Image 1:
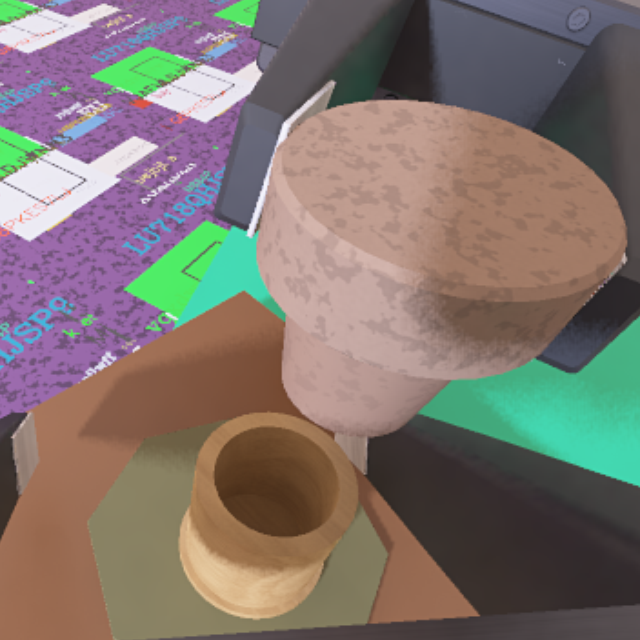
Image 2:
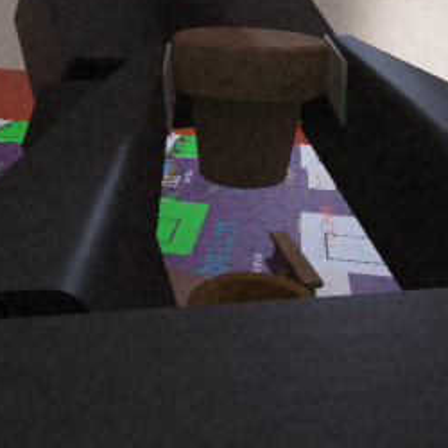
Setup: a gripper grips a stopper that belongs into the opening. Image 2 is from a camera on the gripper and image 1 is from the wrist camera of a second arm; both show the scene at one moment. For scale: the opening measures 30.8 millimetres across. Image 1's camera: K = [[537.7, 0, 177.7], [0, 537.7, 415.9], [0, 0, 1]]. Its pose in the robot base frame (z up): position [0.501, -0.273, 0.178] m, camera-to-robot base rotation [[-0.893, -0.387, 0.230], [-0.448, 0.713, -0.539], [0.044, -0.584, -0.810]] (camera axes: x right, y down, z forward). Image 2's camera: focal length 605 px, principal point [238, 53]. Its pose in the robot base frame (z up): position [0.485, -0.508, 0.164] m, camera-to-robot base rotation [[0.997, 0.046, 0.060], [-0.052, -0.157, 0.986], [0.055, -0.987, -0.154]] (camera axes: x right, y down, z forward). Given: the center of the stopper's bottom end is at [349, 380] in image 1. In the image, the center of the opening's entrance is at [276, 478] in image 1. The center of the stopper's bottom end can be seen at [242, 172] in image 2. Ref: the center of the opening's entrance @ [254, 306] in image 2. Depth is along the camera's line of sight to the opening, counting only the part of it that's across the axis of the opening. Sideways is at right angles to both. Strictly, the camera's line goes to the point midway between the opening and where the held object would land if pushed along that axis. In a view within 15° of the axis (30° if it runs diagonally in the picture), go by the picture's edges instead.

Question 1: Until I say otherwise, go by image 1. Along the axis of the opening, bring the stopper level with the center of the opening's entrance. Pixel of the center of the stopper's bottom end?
[298, 488]
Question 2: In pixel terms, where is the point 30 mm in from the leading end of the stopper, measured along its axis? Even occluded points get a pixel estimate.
[416, 239]
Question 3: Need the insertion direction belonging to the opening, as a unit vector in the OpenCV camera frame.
[-0.04, 0.58, 0.81]
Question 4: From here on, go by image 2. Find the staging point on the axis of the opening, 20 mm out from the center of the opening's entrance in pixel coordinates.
[258, 242]
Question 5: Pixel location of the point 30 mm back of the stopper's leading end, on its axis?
[248, 68]
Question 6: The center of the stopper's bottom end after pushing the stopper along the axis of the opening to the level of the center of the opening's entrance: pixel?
[235, 305]
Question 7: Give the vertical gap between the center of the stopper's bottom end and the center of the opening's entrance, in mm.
41 mm
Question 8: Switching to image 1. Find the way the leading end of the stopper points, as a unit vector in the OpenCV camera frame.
[-0.04, 0.58, 0.81]
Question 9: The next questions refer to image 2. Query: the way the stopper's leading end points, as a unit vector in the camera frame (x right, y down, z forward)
[-0.05, 0.99, 0.15]
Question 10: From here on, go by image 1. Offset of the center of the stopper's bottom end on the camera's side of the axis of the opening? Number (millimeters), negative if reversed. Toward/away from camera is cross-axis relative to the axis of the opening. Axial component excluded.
0
